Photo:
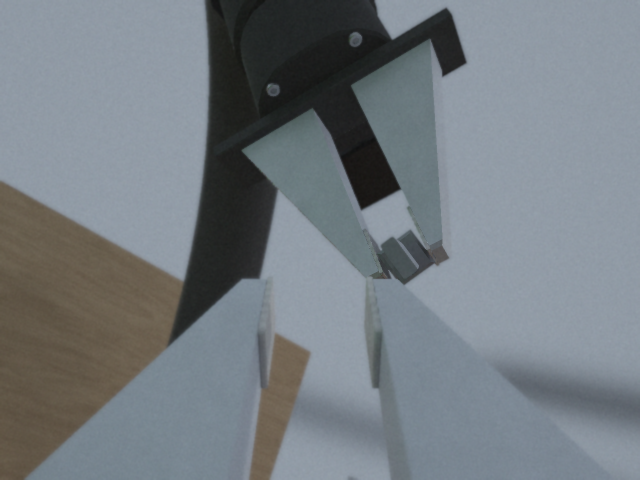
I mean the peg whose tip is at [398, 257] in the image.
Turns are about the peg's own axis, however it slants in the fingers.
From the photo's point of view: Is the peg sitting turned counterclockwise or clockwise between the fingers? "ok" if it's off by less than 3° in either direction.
Counterclockwise
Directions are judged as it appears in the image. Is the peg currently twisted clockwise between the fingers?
No
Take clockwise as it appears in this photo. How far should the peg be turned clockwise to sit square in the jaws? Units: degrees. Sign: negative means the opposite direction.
9.6
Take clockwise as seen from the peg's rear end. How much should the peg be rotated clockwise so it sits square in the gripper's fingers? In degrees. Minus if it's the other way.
-9.6
